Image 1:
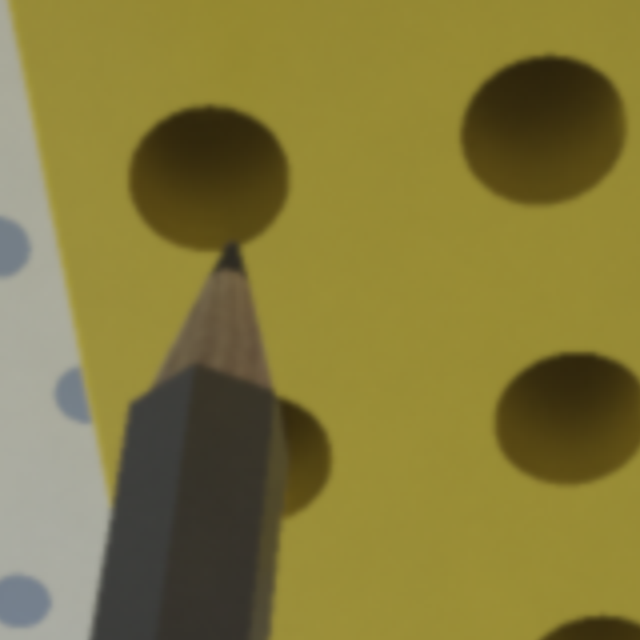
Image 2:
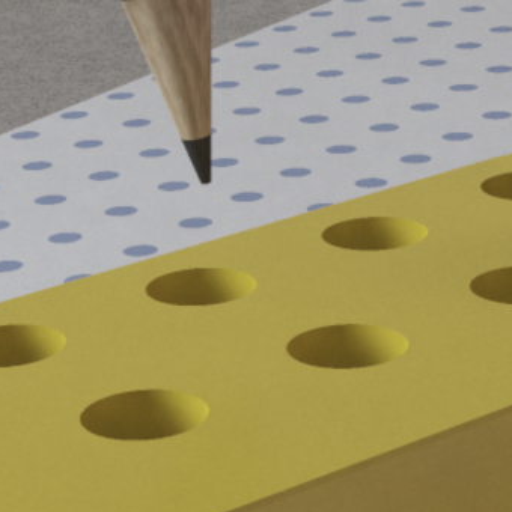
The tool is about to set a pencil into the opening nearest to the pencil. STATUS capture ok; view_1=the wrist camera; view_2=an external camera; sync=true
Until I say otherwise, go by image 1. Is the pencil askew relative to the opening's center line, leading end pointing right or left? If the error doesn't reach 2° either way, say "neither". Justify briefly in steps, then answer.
Leading end at (232, 247)
30 mm back along its center line: (195, 530)
If it were straight, that would be at (231, 481)
The difference has a component of 35.7 px left
At about 16.87 px/mm, that's 35.7 / 16.87 = 2.1 mm
Its rear end leans asin(2.1 / 30) = 4° that way, so its leading end points right
Answer: Right

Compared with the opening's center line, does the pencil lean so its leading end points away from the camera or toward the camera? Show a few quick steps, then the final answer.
If it were straight, the pencil would be seen about 27° from end-on
It's seen about 34° from end-on
Its rear end leans 34 - 27 = 7° away from the camera, so its leading end points toward the camera
Answer: Toward

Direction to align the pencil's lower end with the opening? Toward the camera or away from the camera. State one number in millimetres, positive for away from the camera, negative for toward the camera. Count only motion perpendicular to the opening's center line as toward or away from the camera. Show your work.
Image 1: leading end at (232, 247), opening at (209, 179)
Image 2: leading end at (206, 182), opening at (200, 286)
Let g be the gap along the axis, d the offset away from image 1's camera, and s the offset to the right in image 1
s ≈ 1.7 mm
In image 1 it looks 4.5 mm out along the axis: 0.44 g + 0.9 d - 0.01 s = 4.5
In image 2 it looks 10.4 mm out along the axis: 0.94 g - 0.15 d - 0.3 s = 10.4
Solving: g = 11.5 mm, d = -0.6 mm
Answer: 0.6
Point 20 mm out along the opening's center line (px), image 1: (206, 314)
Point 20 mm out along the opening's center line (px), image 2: (189, 97)
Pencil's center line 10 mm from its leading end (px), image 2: (186, 87)
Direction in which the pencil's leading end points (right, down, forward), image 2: [0.21, 0.90, 0.38]
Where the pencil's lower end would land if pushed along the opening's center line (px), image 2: (212, 289)
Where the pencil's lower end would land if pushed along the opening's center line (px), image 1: (233, 173)

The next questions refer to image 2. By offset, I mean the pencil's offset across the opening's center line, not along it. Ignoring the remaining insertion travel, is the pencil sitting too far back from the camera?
No.

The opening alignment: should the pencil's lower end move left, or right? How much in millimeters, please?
1.2 mm left

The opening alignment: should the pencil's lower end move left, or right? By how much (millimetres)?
1.2 mm left
